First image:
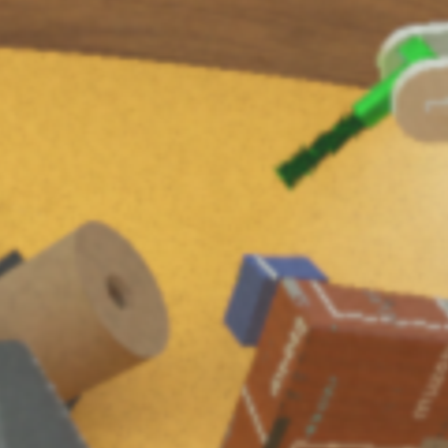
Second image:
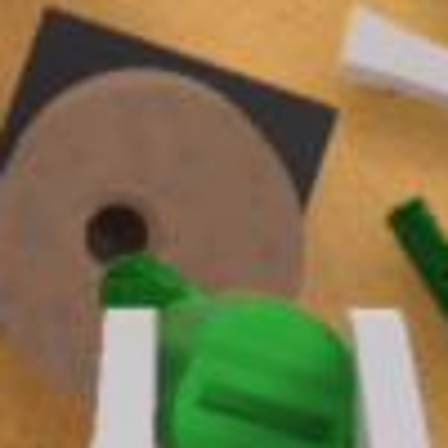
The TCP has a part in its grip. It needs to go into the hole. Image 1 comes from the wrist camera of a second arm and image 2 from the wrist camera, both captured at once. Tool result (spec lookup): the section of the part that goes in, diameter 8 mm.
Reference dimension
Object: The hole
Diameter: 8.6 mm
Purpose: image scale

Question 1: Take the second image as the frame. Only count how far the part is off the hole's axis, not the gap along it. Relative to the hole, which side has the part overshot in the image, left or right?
Right

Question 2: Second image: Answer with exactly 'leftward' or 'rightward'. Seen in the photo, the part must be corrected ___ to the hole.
leftward

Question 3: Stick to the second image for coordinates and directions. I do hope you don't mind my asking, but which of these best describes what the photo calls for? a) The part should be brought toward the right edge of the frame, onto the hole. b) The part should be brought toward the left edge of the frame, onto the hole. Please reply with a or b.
b

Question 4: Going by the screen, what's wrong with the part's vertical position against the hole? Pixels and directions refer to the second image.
It's high

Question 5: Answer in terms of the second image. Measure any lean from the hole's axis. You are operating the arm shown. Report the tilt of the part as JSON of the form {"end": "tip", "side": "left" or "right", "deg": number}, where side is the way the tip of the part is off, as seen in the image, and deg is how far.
{"end": "tip", "side": "left", "deg": 10}
